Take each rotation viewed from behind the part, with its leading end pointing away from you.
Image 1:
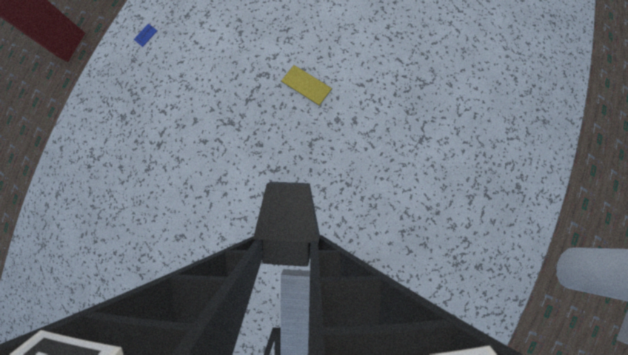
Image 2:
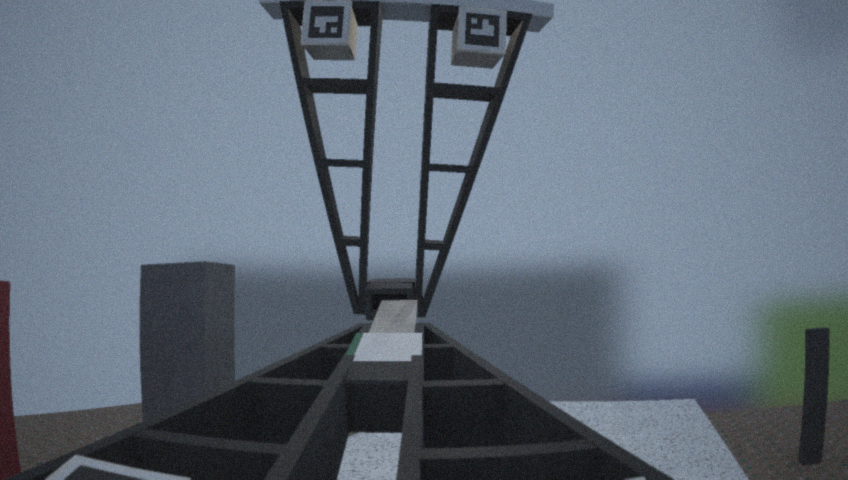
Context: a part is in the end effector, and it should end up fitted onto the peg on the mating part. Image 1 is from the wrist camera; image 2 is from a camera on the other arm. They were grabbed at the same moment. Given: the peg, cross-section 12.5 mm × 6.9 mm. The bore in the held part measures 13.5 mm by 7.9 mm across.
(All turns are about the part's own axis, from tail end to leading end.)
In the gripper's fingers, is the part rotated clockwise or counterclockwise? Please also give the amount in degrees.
Clockwise, 4°
